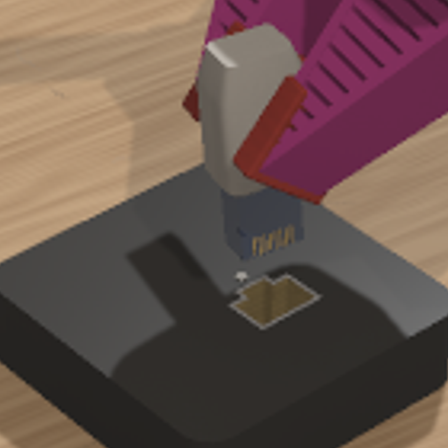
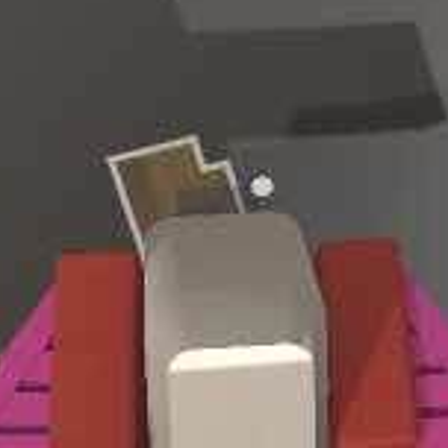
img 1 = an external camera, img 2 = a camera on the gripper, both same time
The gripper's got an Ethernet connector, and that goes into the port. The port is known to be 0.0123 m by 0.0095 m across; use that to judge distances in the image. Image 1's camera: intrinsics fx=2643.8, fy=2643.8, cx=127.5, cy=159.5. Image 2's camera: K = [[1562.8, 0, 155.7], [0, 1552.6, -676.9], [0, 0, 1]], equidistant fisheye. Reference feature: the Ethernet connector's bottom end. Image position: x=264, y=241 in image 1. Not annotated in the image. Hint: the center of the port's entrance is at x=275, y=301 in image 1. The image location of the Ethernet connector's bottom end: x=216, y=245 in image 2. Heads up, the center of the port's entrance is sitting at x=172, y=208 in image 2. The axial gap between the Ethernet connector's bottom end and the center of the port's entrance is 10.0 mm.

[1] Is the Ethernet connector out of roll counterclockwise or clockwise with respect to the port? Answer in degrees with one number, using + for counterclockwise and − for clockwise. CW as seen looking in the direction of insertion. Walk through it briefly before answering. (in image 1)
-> Across its tip, its midline runs from x=234, y=252 to x=294, y=230
Matched to the port, that would run from x=239, y=256 to x=290, y=227
So it's rolled about 14° clockwise
Answer: -14
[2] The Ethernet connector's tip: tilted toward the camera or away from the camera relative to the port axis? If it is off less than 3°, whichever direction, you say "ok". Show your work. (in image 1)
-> If it were straight, the Ethernet connector would be seen about 53° from end-on
It's seen about 54° from end-on
Its tail end leans 54 - 53 = 1° away from the camera, so its tip points toward the camera
Answer: ok
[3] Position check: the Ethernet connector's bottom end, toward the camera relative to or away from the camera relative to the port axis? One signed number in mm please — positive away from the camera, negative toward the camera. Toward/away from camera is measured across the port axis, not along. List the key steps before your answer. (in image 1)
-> Image 1: tip at x=264, y=241, port at x=275, y=301
Image 2: tip at x=216, y=245, port at x=172, y=208
Let g be the gap along the axis, d the offset away from image 1's camera, and s the offset to the right in image 1
s ≈ -2.1 mm
In image 1 it looks 10.1 mm out along the axis: 0.78 g + 0.62 d = 10.1
In image 2 it looks 4.2 mm across the axis (right is positive): 0.93 d - 0.36 s = 4.2
Solving: g = 10.0 mm, d = 3.7 mm
Answer: 3.7
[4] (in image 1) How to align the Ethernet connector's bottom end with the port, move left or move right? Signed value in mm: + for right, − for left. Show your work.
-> Tip at x=264, y=241, port at x=275, y=301
Gap along the axis ≈ 10.0 mm
Pushed straight in, it lands at x=263, y=287
Its miss has a component of 12.2 px left
Scale that way ≈ 5.84 px/mm
Offset = 12.2 / 5.84 = 2.1 mm
Answer: 2.1
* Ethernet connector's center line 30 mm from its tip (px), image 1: x=253, y=93
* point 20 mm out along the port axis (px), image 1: x=278, y=207
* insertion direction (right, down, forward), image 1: [0.01, 0.82, 0.58]
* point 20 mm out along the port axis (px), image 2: x=163, y=293
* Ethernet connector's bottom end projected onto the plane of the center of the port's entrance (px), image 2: x=217, y=206
